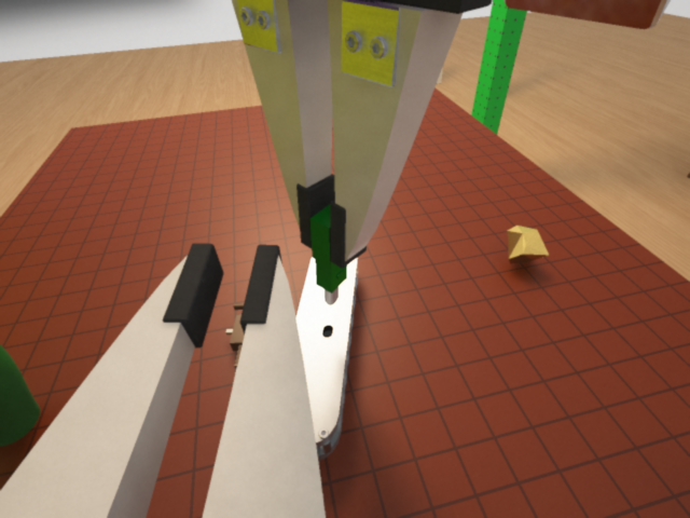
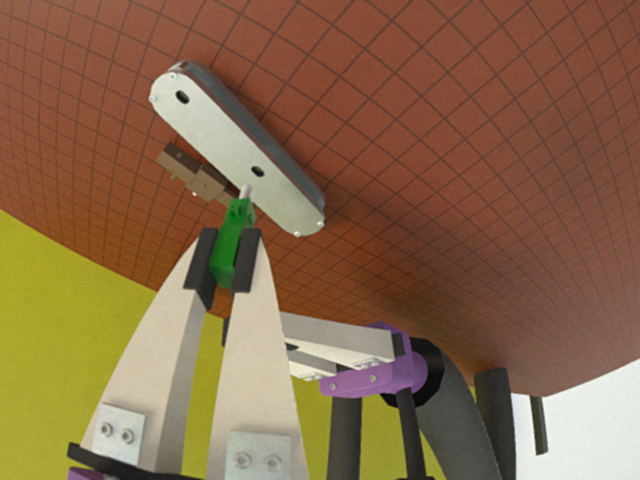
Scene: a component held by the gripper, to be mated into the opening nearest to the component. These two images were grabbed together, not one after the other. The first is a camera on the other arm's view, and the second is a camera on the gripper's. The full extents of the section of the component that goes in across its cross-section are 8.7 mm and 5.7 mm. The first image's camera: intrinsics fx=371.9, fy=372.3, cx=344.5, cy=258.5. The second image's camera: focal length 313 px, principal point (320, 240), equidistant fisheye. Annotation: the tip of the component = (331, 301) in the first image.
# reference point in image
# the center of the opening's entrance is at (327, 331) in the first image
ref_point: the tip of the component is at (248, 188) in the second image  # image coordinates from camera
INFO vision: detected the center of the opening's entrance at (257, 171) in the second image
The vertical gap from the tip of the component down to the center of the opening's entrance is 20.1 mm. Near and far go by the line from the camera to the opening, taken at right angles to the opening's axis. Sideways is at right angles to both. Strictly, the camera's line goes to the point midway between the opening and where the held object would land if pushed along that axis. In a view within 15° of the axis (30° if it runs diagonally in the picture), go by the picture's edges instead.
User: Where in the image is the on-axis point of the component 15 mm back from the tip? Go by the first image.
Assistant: (331, 280)

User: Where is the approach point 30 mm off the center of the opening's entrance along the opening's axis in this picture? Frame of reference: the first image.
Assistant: (323, 293)

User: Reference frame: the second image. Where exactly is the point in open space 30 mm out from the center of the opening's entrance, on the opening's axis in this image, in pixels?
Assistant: (245, 208)

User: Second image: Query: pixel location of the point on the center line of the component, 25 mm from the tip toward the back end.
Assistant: (239, 223)

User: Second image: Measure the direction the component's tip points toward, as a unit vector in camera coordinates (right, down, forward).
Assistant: [0.01, -0.75, 0.66]

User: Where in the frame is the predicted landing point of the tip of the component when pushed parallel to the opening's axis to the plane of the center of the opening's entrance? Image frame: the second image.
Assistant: (257, 164)

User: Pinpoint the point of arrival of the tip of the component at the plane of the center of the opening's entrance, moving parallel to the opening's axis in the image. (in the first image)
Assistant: (334, 326)

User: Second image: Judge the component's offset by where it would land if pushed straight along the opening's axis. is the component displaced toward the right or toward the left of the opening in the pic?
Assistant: toward the left

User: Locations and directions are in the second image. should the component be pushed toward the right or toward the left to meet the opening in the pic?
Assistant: toward the right

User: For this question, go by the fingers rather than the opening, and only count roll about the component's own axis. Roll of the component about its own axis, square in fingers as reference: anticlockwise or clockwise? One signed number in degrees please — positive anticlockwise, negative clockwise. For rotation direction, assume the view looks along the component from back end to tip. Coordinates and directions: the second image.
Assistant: 6

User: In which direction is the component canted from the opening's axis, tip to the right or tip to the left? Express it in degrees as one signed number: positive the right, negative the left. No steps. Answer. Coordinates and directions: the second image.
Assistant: -2

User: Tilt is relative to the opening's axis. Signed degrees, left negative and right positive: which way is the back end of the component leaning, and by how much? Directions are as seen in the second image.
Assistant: +2°

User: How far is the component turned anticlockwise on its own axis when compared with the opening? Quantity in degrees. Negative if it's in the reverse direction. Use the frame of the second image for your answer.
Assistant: -30

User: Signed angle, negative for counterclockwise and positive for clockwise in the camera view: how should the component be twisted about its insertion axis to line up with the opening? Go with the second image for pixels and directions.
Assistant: -30°

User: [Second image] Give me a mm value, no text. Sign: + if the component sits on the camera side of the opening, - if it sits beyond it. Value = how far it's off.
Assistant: 4.5

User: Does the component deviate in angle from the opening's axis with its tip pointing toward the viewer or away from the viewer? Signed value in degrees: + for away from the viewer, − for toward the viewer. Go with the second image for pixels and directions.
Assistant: 3

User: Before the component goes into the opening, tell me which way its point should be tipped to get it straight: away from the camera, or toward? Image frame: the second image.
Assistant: Toward
